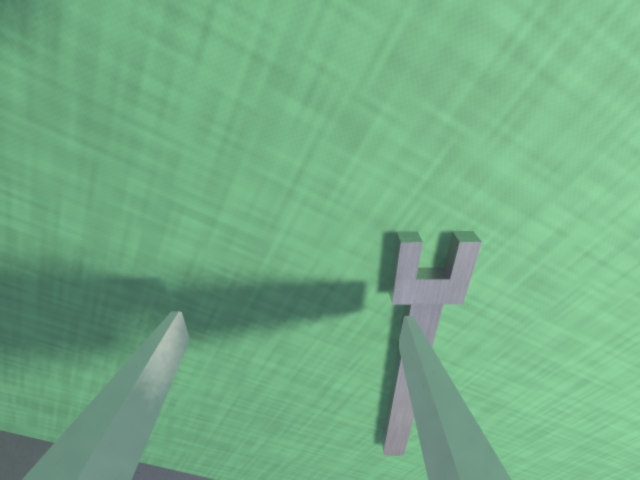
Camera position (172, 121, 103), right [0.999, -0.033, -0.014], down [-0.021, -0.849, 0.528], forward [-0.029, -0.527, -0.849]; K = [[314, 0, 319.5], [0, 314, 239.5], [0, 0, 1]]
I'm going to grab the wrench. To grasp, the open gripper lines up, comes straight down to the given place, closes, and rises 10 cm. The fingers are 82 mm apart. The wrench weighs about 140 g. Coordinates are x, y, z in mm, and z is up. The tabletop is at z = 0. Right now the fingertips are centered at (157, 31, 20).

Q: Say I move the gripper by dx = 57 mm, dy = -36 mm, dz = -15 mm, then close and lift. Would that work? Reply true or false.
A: true

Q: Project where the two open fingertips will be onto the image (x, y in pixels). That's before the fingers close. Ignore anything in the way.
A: (334, 352) and (506, 355)
